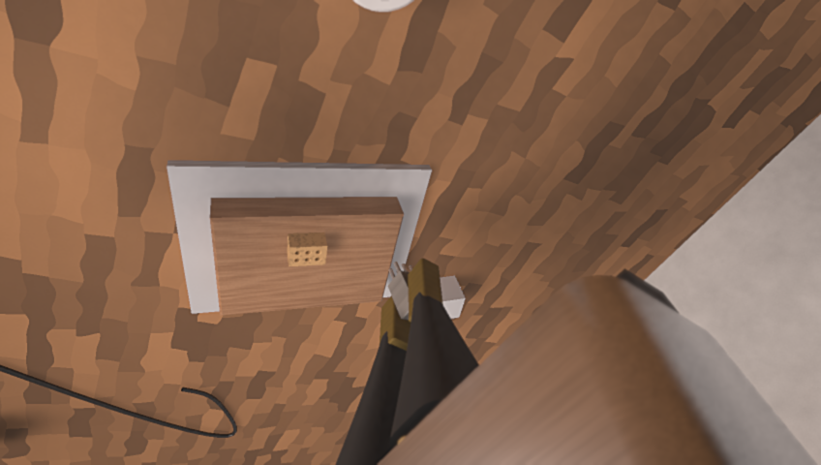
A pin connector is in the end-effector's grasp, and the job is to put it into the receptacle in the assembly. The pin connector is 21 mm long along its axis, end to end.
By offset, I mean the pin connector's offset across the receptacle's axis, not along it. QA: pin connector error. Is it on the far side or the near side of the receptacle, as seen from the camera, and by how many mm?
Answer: Far side, 11 mm

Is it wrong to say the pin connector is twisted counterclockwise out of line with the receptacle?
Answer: Yes
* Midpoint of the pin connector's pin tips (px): (400, 267)
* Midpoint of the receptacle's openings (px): (308, 256)
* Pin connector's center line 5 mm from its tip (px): (405, 277)
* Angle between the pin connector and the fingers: 23°
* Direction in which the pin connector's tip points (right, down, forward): [-0.34, -0.66, 0.67]
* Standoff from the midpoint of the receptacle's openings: 0.006 m
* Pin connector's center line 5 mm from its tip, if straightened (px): (404, 278)
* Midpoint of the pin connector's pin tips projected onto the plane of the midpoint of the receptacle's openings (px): (396, 255)
